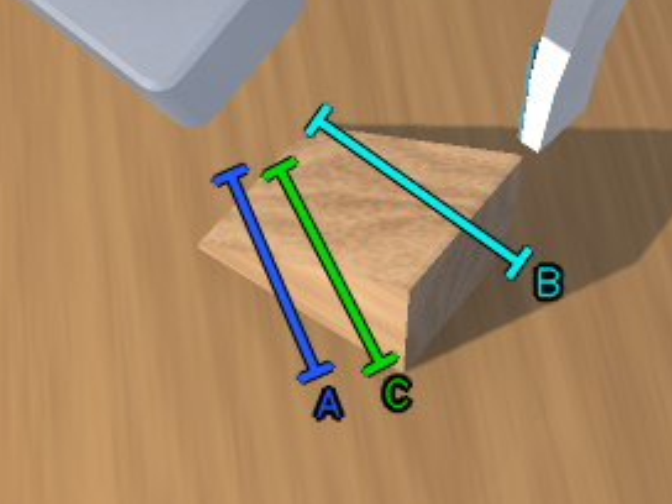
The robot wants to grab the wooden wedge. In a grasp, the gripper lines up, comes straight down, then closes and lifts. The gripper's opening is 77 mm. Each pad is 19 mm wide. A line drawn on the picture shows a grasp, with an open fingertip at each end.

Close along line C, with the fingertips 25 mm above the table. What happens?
It slips out of the fingers as they lift.
